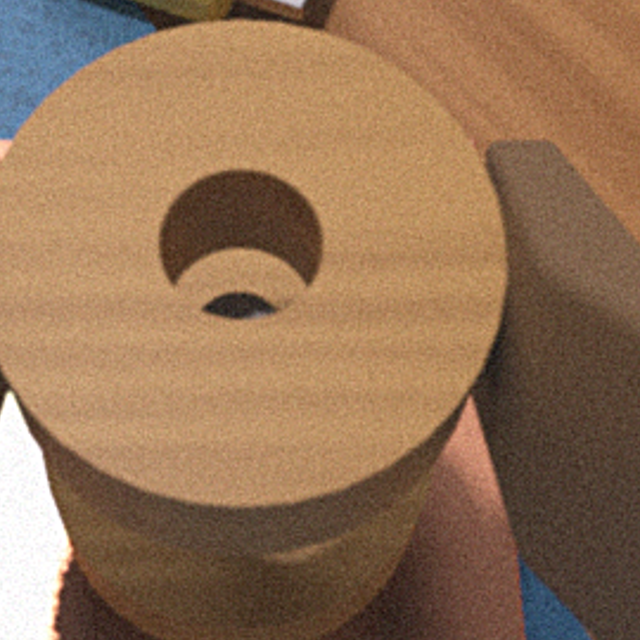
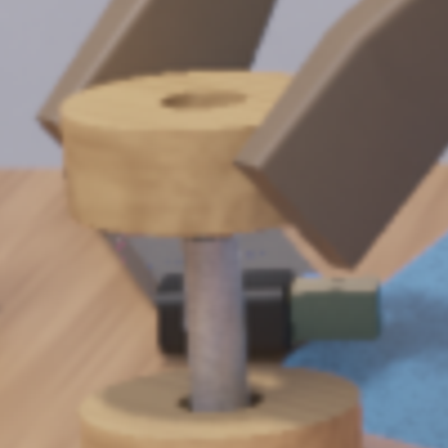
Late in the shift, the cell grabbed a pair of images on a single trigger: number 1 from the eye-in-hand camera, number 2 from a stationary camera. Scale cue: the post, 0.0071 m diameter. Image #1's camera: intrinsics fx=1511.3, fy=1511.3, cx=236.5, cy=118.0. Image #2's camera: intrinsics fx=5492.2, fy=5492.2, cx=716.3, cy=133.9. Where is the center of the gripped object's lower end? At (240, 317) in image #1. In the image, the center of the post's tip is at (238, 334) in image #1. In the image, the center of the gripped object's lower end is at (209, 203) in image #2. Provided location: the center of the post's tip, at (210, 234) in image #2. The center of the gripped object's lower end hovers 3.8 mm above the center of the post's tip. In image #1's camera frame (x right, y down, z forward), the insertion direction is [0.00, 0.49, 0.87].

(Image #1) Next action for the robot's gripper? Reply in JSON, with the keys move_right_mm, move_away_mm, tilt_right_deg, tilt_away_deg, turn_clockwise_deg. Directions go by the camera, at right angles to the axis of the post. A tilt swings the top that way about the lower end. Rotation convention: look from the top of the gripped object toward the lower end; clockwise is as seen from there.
{"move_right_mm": -0.1, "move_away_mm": 0.1, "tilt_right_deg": 0, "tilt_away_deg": 0, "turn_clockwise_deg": 0}
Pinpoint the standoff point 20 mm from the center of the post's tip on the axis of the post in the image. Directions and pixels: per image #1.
(239, 218)
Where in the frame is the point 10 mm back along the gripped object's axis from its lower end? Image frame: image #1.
(240, 260)
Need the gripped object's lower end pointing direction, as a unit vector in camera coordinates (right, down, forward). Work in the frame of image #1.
[0.00, 0.49, 0.87]
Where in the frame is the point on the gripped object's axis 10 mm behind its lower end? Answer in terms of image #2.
(204, 123)
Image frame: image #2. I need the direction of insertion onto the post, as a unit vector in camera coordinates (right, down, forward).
[0.04, 0.98, 0.21]
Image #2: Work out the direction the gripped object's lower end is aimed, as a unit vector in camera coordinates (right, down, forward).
[0.04, 0.98, 0.21]
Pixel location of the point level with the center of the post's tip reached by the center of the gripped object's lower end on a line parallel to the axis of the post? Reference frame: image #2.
(210, 234)
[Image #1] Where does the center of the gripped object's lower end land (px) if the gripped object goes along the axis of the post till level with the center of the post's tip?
(240, 336)
